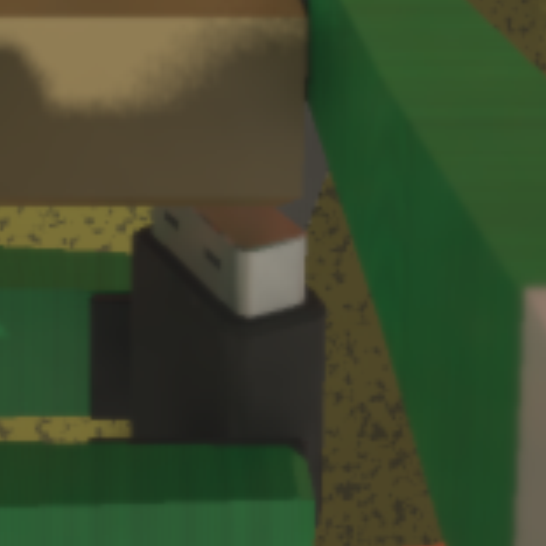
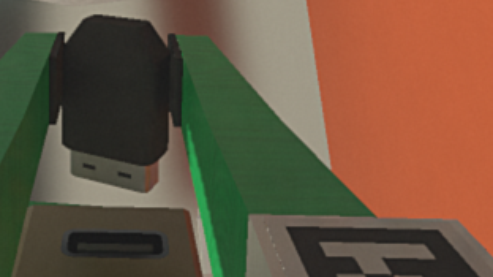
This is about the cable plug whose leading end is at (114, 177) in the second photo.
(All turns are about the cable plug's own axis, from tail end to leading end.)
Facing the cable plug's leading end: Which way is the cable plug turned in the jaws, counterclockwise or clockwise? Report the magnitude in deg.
25° counterclockwise
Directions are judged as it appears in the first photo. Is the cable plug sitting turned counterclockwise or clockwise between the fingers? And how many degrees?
25° counterclockwise
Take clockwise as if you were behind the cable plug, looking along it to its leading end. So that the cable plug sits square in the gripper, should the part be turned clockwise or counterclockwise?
counterclockwise
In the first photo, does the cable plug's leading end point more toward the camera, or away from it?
toward
